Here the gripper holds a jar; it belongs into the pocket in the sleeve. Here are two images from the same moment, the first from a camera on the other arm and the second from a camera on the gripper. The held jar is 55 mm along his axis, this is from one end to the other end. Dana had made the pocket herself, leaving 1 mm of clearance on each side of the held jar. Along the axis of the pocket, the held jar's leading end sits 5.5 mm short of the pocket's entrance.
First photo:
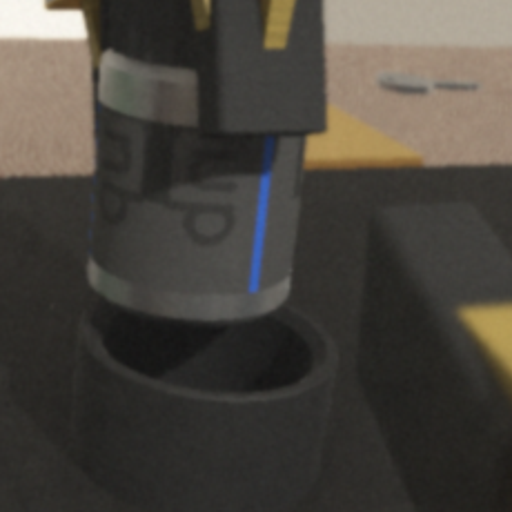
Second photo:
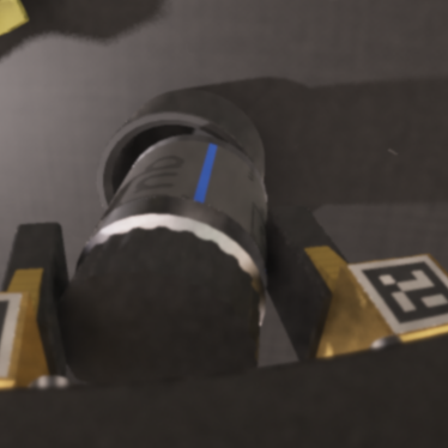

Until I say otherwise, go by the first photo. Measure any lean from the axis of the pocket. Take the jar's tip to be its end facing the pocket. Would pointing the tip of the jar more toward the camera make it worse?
Yes
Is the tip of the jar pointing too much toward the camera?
Yes
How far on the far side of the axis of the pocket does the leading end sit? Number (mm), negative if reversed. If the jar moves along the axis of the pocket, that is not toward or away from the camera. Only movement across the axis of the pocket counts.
5.0
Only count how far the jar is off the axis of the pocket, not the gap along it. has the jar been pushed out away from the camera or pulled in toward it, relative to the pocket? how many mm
pushed out away from the camera, 5.0 mm
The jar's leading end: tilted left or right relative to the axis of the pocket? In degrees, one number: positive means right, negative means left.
2
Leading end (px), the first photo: (187,290)
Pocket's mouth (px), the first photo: (208,333)
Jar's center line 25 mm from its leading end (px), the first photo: (199,156)
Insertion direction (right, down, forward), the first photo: [-0.10, 0.93, 0.35]
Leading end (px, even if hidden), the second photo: (196,198)
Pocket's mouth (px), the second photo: (175,193)
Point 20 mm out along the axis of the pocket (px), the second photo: (157,231)
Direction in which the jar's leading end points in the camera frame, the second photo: [0.19, -0.49, 0.85]
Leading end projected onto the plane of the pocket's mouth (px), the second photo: (199,188)
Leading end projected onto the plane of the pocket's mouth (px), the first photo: (183,318)
